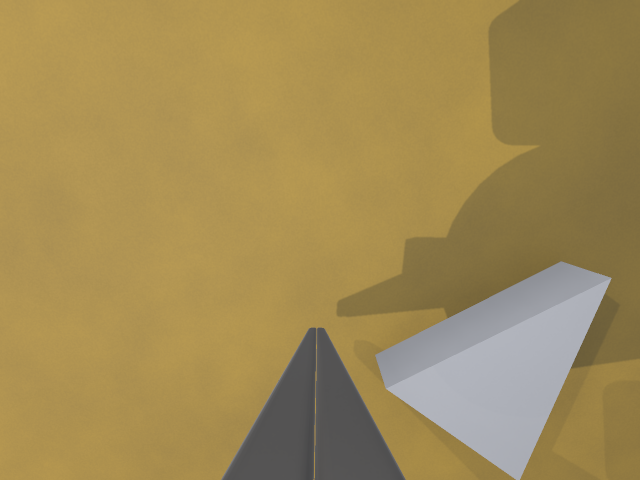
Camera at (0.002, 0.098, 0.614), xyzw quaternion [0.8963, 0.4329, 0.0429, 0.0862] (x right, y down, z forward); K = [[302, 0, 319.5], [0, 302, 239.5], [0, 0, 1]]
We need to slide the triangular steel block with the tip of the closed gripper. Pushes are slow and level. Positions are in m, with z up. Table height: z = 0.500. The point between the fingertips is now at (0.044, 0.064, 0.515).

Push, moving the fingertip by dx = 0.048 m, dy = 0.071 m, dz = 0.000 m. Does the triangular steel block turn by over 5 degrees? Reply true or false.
true

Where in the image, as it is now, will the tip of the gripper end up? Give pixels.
(557, 316)

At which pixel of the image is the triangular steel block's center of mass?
(487, 369)

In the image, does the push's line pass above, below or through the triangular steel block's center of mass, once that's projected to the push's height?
Above it

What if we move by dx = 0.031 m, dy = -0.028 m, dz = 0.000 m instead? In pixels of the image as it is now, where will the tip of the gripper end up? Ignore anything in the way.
(310, 435)

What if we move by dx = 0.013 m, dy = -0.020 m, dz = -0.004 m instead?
(297, 384)

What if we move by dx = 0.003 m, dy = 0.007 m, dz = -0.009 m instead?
(336, 317)
